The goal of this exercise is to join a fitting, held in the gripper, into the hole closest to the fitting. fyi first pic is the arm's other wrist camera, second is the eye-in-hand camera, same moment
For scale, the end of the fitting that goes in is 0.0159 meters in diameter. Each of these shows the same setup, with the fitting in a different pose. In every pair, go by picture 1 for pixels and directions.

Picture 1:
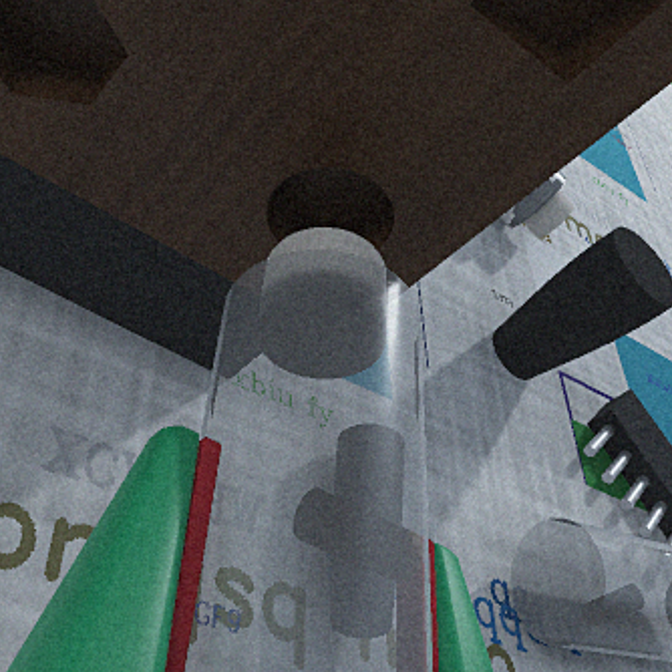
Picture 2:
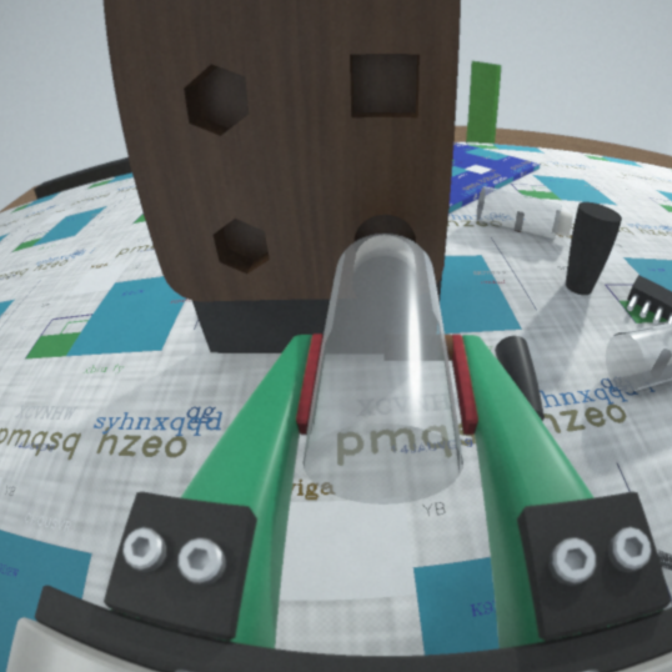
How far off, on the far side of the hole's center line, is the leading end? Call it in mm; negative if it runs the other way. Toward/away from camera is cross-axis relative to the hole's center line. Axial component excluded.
0.0
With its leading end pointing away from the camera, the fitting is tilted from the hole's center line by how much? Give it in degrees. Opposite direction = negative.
0

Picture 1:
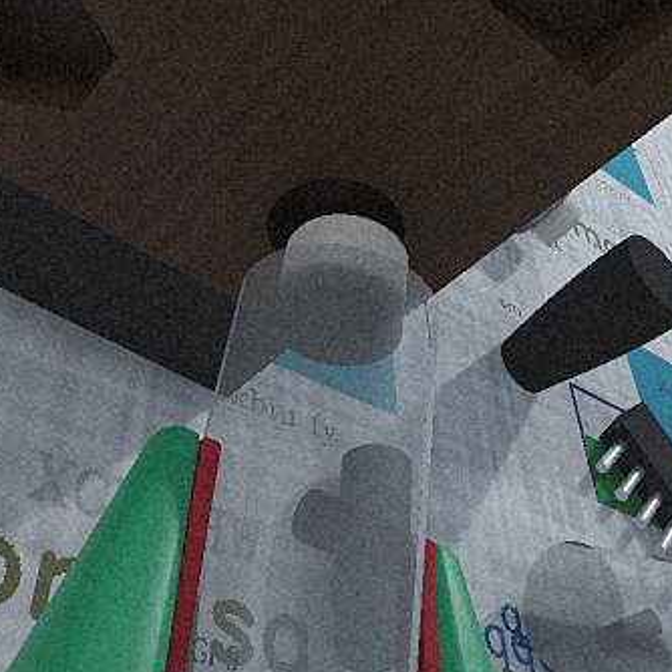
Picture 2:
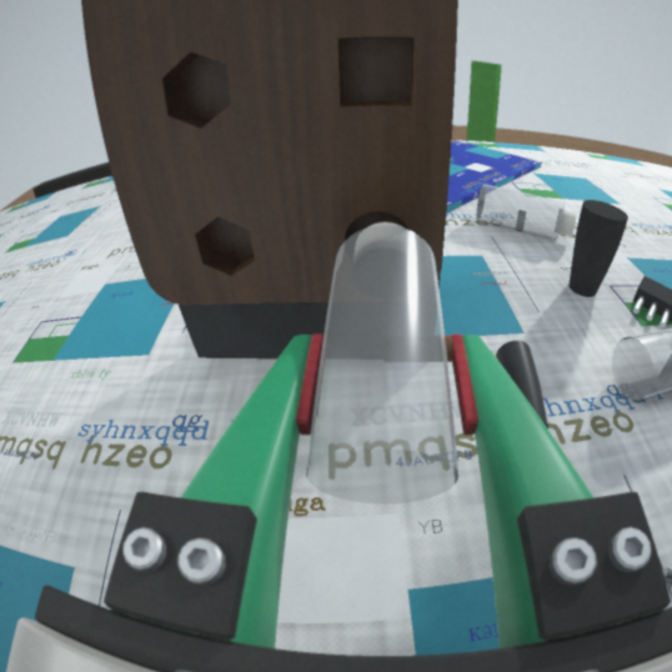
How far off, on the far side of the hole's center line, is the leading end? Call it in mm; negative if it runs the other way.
1.1
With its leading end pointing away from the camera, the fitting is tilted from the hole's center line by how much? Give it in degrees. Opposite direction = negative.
-6
